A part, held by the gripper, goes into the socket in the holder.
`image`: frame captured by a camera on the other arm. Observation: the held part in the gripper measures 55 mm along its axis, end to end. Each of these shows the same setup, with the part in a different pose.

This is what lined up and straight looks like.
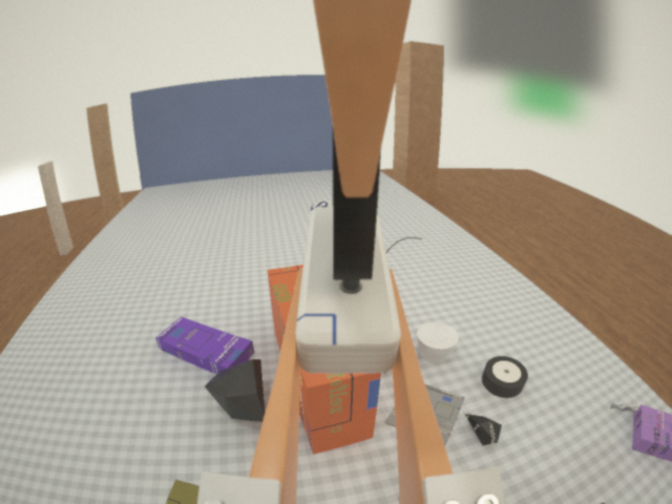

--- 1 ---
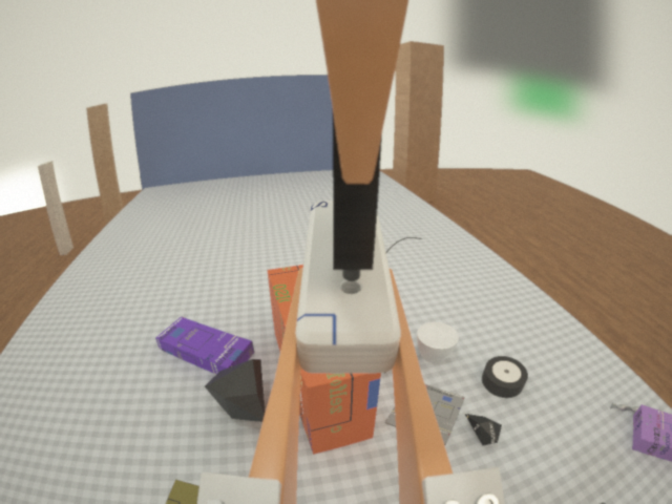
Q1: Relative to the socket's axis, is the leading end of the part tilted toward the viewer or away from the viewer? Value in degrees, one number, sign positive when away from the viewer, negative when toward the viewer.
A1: 0
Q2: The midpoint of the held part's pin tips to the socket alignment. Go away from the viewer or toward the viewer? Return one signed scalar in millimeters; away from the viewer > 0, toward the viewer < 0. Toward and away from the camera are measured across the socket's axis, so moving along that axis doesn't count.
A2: -0.1
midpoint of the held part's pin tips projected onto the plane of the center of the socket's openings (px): x=348, y=245

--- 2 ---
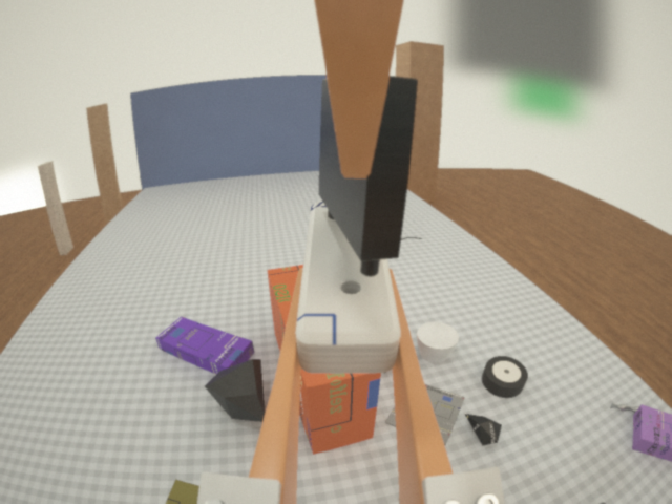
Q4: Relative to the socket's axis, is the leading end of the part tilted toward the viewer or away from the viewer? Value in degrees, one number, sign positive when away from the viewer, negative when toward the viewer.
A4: -9
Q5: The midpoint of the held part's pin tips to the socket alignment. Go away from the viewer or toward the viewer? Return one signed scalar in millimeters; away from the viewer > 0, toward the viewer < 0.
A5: +2.8
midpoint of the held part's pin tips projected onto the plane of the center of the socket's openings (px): x=348, y=249

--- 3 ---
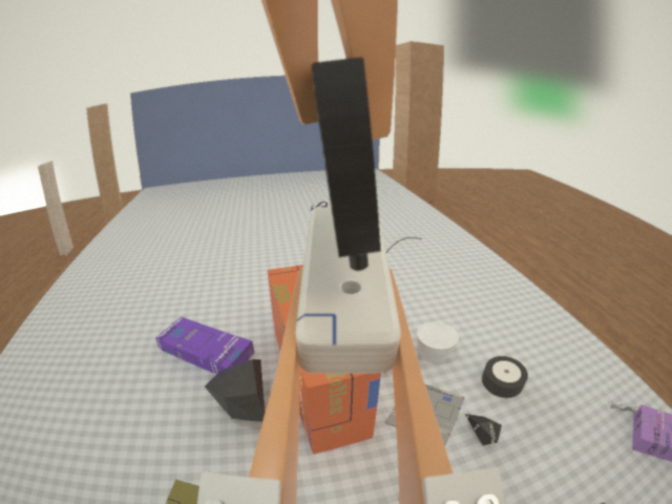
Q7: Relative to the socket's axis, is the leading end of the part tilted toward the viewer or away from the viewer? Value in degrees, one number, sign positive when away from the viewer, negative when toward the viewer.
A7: -5
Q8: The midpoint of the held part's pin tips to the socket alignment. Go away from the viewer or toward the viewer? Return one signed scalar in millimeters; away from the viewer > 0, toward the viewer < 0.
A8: +4.4
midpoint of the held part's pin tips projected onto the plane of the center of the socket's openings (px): x=349, y=252

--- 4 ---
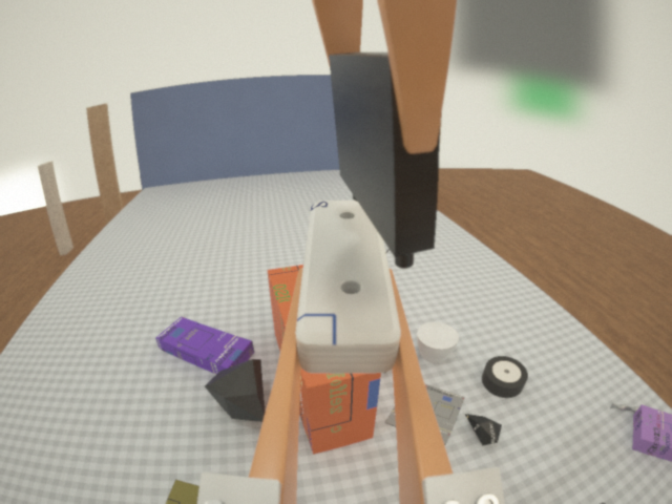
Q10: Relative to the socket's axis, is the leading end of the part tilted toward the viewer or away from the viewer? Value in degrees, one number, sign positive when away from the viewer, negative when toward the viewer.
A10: -1
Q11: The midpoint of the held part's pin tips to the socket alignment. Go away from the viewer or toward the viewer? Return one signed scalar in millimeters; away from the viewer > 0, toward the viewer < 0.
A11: +5.1
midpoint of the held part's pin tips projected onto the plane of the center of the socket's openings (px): x=376, y=255

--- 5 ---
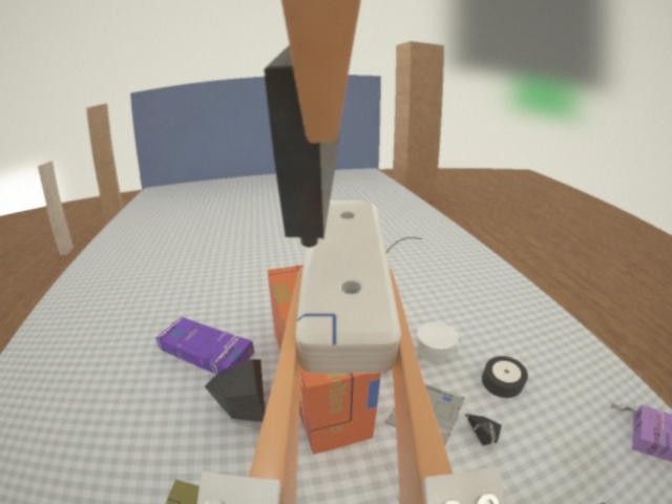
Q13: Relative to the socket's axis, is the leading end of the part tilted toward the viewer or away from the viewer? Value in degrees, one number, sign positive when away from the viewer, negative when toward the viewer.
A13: +9
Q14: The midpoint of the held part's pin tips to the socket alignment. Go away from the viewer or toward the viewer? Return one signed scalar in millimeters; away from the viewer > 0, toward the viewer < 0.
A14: -6.1
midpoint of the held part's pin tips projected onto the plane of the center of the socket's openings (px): x=319, y=236

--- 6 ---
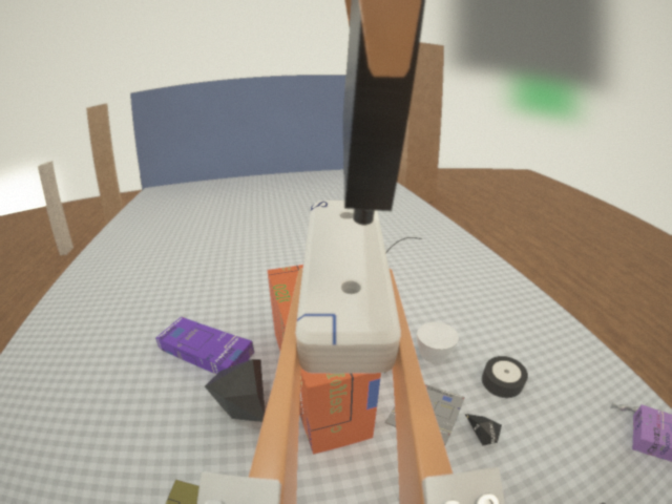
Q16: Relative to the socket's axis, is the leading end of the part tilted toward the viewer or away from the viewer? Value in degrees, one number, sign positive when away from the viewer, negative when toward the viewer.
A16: +7
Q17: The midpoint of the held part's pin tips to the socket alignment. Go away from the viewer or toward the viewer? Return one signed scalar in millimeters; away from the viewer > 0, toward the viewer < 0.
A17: +4.0
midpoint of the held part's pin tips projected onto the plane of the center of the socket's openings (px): x=356, y=251

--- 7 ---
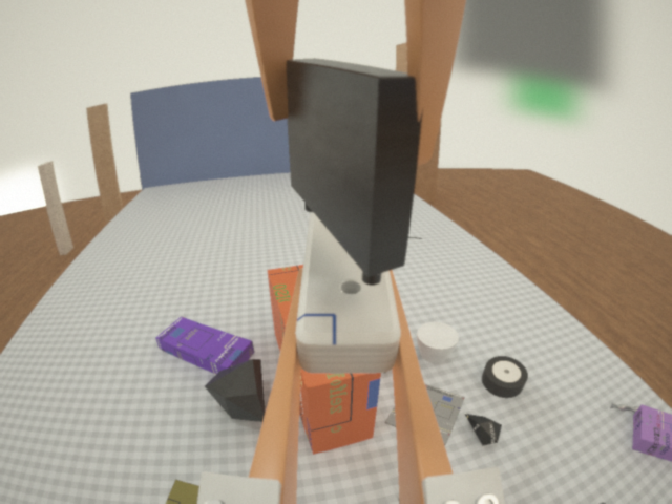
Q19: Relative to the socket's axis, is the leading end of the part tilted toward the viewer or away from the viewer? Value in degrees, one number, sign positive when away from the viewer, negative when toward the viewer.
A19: 0
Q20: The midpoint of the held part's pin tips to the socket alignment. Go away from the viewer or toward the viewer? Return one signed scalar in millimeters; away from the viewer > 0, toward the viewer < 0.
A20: +9.5
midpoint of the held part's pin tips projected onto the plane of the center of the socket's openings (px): x=337, y=260
